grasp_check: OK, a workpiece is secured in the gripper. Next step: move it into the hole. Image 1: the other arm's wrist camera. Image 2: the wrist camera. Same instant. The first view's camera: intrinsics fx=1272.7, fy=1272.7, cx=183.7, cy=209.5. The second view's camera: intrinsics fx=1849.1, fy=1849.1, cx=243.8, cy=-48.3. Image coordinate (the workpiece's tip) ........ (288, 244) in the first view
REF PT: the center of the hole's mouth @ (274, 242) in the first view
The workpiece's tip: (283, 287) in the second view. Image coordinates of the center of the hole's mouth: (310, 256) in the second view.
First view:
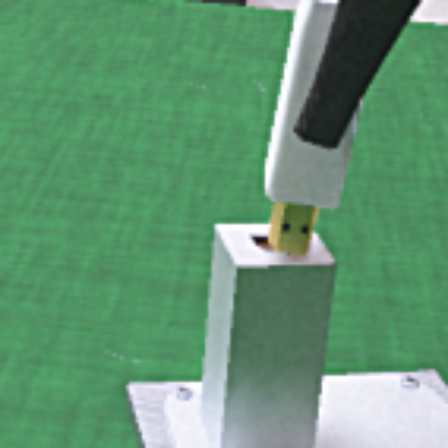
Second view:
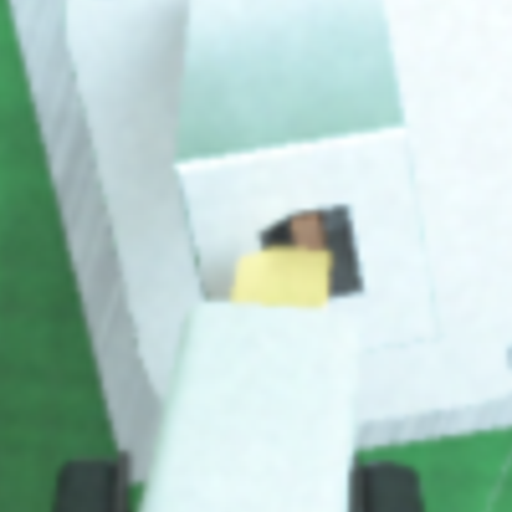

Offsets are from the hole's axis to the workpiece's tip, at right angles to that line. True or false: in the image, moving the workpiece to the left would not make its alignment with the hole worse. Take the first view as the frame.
True

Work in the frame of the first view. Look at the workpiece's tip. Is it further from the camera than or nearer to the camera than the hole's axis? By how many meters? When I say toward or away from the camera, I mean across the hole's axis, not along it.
0.002 m nearer

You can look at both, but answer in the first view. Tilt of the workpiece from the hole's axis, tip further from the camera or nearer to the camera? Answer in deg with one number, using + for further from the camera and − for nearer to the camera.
4.9

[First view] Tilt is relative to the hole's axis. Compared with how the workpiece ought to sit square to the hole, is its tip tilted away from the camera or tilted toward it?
Away from the camera

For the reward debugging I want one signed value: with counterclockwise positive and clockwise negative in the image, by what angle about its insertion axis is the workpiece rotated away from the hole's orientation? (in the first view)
-11.8°

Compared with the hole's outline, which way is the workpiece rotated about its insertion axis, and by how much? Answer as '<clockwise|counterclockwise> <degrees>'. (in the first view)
clockwise 11.8

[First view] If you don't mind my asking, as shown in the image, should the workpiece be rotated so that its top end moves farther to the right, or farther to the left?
Its top end should move 5.3° farther to the left.

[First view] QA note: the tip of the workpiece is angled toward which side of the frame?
Left
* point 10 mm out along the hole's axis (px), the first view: (279, 195)
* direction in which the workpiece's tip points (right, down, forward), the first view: [-0.15, 0.87, 0.47]
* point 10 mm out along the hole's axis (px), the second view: (314, 319)
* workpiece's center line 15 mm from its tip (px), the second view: (266, 401)
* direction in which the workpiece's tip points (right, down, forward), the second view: [0.10, -0.41, 0.91]
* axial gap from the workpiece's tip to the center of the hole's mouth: 0.001 m
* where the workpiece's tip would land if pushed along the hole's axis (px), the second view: (283, 283)
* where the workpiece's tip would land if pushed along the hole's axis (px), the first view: (288, 247)
